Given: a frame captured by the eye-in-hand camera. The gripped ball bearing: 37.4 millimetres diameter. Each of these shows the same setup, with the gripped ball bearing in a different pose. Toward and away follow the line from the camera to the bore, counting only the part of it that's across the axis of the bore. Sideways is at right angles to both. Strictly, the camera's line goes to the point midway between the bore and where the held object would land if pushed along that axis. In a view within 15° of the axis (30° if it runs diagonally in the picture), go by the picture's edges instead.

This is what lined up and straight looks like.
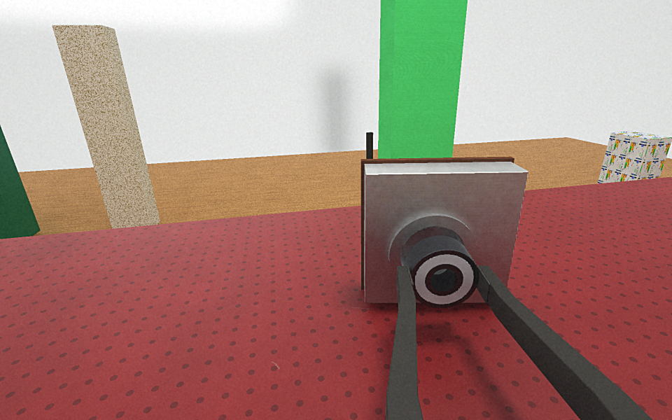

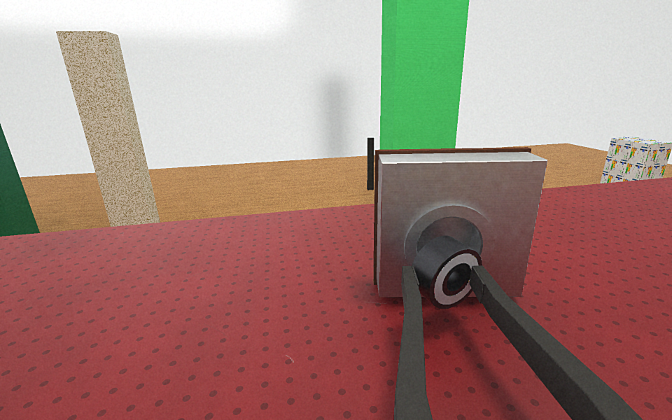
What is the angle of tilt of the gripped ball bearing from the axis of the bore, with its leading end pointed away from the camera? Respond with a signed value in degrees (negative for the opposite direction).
-17
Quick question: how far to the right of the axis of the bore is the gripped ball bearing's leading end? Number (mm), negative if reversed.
-11.5
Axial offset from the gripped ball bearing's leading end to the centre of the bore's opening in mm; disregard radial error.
9.3 mm

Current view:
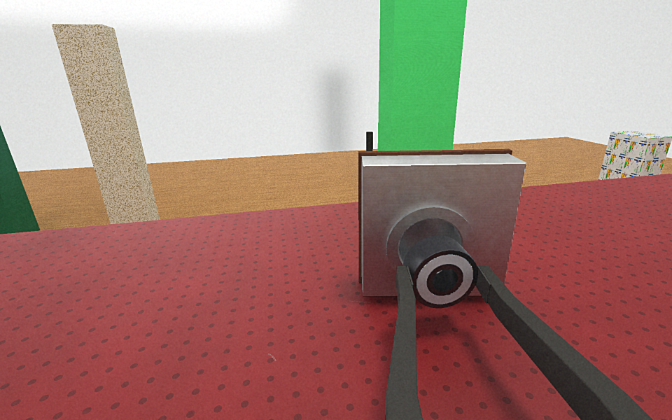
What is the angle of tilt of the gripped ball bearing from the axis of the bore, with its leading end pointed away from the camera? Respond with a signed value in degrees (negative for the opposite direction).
-4
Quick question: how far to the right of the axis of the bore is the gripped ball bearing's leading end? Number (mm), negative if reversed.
-2.0
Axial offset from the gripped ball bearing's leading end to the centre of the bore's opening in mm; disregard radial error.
11.0 mm

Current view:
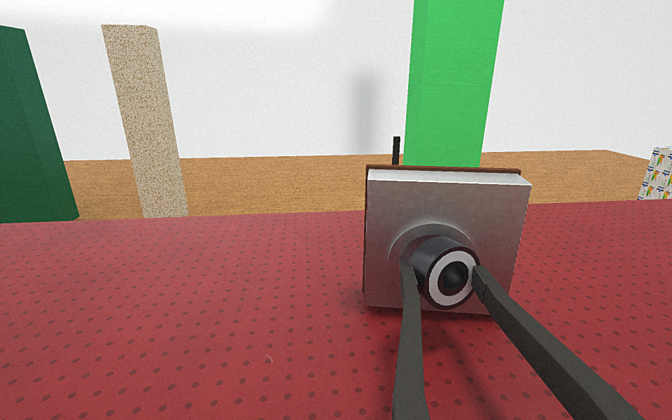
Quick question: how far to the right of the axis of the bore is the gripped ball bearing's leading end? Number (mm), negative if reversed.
1.3
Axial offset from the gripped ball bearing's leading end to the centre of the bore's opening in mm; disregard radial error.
10.0 mm

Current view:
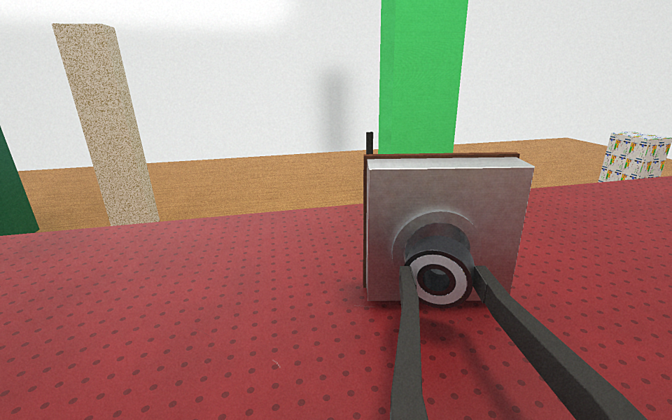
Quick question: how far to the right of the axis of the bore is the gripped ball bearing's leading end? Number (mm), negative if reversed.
-1.2
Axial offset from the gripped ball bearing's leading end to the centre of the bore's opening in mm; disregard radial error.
8.2 mm

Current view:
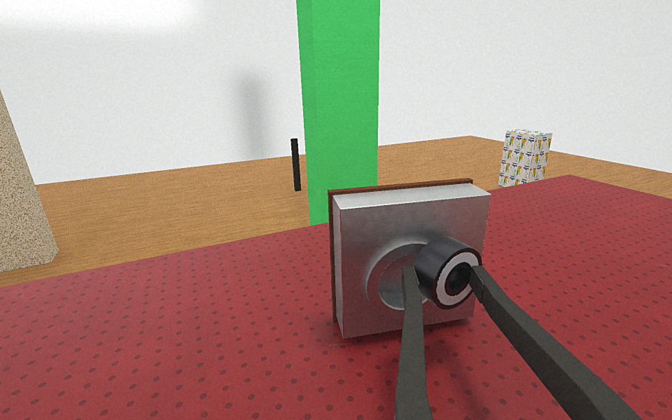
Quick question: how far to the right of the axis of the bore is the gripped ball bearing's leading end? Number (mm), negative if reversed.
19.0
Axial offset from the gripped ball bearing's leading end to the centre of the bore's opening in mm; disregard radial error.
7.6 mm

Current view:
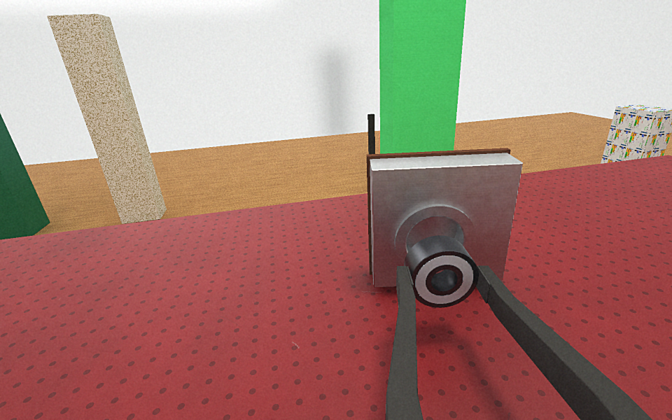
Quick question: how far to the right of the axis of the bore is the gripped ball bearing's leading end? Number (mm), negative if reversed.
-4.9
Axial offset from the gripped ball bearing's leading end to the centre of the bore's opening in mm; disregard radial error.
28.6 mm

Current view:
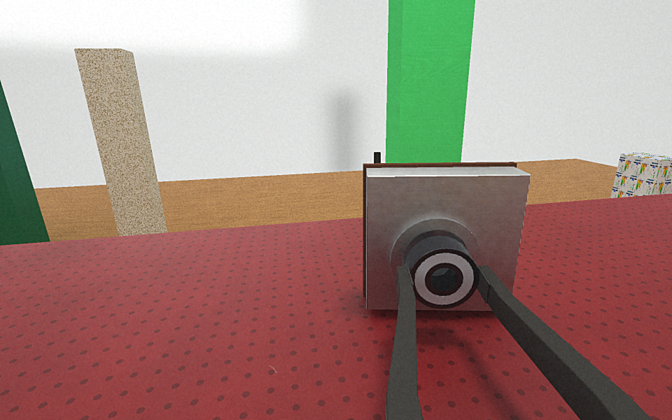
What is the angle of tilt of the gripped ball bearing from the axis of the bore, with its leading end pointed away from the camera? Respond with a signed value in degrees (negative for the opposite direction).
0
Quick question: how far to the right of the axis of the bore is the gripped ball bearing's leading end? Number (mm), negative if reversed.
-0.1
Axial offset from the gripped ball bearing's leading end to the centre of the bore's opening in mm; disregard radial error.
6.4 mm
